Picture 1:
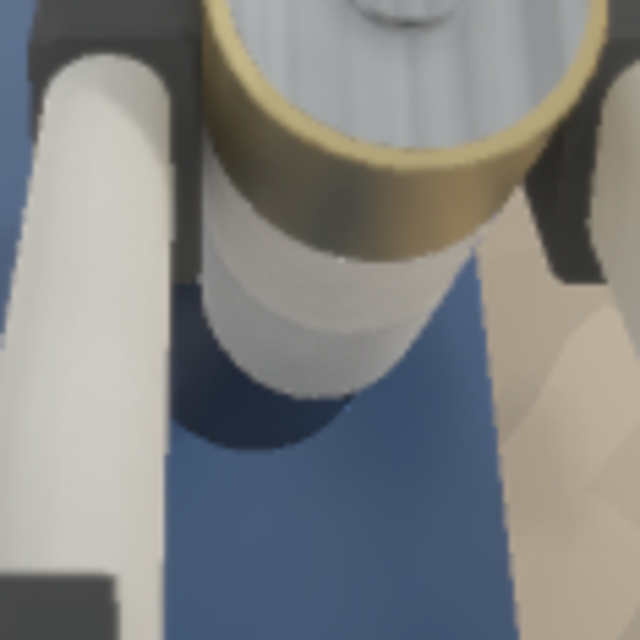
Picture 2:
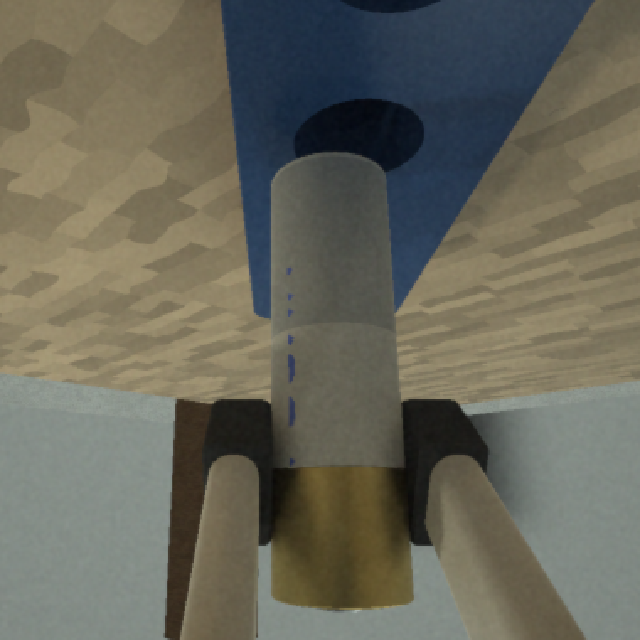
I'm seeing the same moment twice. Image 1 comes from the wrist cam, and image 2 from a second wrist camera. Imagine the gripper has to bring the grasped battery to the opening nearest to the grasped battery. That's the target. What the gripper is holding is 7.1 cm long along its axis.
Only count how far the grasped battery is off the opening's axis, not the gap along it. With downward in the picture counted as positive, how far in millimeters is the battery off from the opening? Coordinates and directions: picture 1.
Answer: -2 mm
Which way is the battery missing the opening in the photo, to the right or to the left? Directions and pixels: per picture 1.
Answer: It's missing it to the right.
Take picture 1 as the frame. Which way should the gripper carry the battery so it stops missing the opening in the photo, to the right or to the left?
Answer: It should carry it to the left.
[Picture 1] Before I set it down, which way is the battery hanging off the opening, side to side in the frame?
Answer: Right
